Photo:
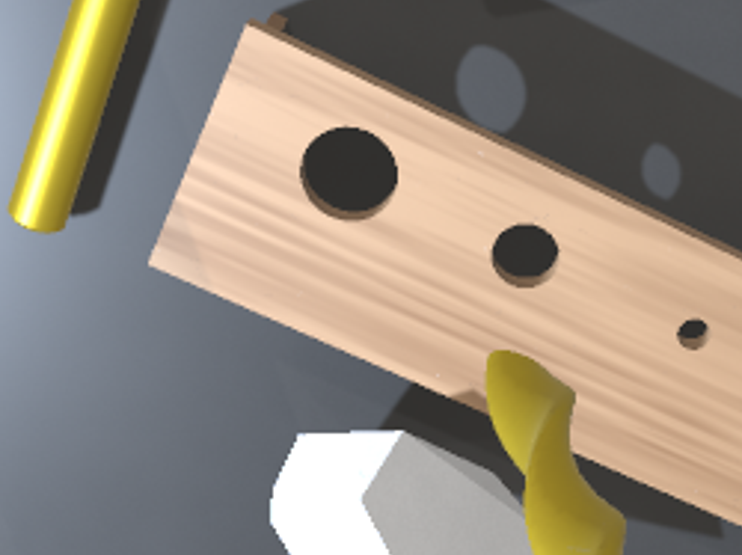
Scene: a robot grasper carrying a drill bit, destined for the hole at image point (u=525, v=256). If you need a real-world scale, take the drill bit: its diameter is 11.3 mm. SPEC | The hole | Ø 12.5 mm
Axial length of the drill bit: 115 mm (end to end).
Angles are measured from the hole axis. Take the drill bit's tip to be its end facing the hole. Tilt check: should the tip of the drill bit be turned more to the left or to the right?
right
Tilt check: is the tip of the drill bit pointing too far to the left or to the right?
left
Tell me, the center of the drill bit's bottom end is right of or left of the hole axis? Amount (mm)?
0.0 mm
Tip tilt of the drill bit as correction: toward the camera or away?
As correction, the tip should be tilted 6.1° away from the camera.
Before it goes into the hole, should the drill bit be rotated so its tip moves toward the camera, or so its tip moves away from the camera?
It should be rotated so its tip moves away from the camera.
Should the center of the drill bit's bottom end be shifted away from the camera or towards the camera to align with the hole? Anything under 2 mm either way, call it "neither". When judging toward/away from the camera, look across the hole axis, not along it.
Away
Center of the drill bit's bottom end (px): (522, 374)
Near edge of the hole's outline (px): (526, 223)
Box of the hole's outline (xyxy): [491, 223, 559, 288]
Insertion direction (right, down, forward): [0.00, -0.45, 0.90]
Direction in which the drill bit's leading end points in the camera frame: [-0.19, -0.53, 0.82]
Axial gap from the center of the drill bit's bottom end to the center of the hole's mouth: 89.2 mm
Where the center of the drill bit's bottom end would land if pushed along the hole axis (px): (527, 170)
